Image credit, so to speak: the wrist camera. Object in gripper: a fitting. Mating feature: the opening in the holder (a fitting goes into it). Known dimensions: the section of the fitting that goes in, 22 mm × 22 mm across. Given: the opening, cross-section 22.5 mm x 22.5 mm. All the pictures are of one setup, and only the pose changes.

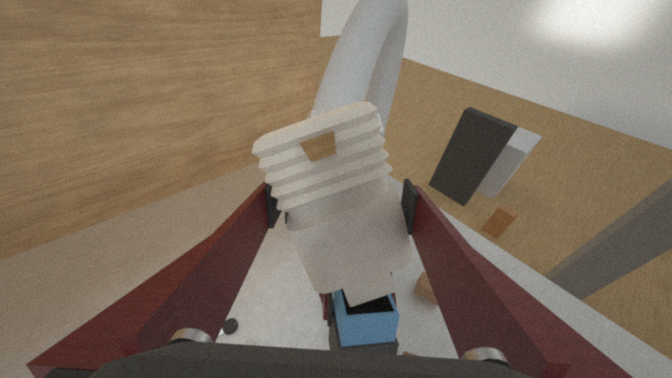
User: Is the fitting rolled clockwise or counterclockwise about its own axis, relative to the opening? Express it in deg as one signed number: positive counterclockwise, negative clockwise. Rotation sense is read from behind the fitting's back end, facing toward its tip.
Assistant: -1
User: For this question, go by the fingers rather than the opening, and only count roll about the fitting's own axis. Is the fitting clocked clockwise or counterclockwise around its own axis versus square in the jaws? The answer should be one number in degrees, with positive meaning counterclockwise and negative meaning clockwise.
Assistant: 9

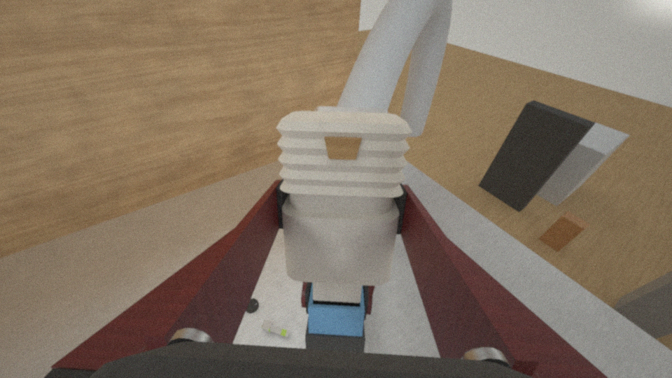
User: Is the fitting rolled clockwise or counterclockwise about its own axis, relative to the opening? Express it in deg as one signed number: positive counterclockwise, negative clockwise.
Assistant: 0
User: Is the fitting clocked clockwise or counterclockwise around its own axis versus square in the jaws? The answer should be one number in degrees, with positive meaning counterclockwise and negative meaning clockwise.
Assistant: 0

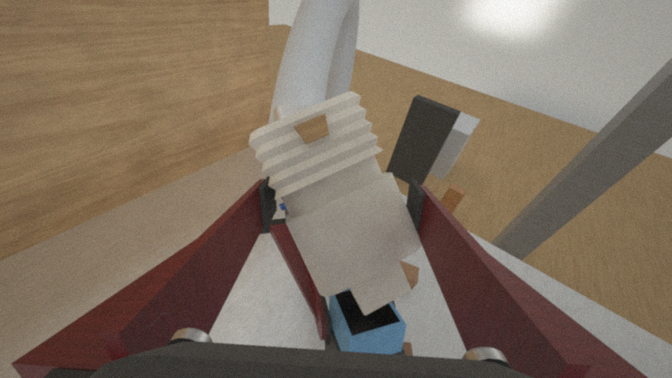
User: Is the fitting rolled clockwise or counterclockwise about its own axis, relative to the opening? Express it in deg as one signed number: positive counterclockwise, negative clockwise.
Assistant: -4
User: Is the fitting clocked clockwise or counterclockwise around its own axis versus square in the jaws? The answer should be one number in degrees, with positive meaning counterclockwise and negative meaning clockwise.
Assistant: 13

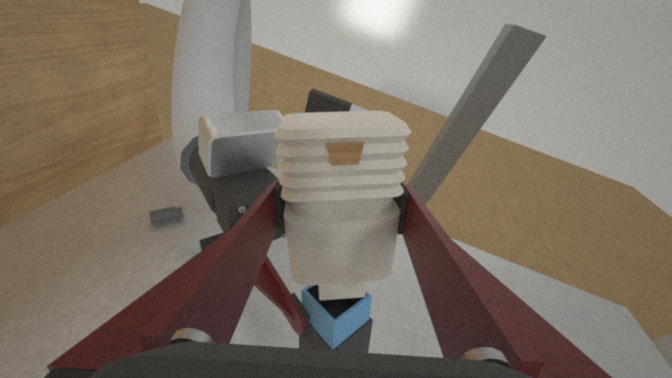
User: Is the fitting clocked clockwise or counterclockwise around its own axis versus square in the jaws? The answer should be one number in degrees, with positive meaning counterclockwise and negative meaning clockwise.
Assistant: 7

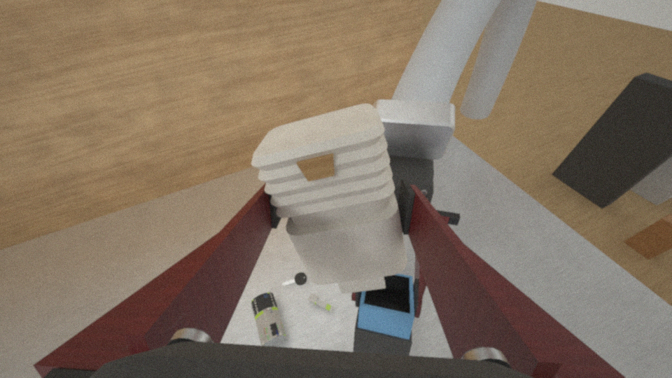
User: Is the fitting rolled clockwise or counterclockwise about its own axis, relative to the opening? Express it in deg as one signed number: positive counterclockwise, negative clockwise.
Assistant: 11
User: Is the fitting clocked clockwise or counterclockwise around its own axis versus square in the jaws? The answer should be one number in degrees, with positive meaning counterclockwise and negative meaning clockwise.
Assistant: 1

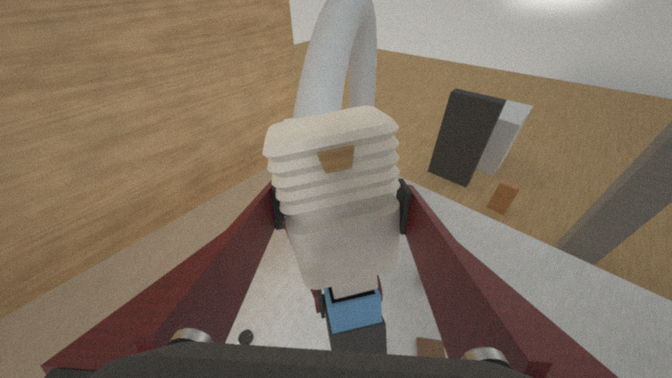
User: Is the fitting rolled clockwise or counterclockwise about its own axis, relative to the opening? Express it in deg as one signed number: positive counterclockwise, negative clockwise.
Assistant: -2
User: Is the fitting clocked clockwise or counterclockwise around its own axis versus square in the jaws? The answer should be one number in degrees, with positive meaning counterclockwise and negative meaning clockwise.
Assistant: 13
